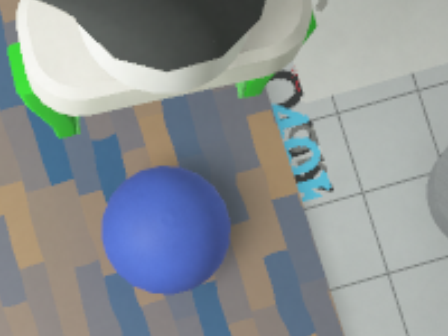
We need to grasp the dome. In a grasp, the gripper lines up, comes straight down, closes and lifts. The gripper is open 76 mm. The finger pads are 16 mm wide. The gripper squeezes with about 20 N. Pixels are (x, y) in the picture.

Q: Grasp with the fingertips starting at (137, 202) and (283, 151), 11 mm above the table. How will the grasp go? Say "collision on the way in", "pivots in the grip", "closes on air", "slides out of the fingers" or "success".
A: collision on the way in
